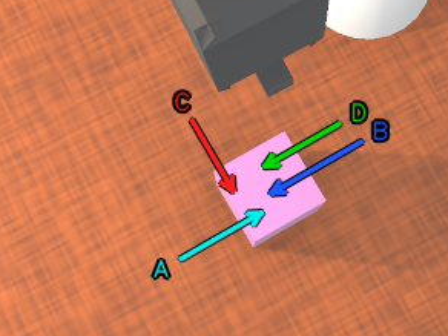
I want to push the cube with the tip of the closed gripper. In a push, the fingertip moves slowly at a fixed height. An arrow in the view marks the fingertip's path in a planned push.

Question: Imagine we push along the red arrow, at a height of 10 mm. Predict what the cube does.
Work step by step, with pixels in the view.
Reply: The push goes from [192, 120] to [233, 190].
In the view, it goes mostly down.
The center of mass is at [268, 192].
The push's line passes left of the center of mass.
Pushing down, left of the center of mass, turns it counterclockwise.
Answer: It slides, and turns counterclockwise by about 35° (seen from above).
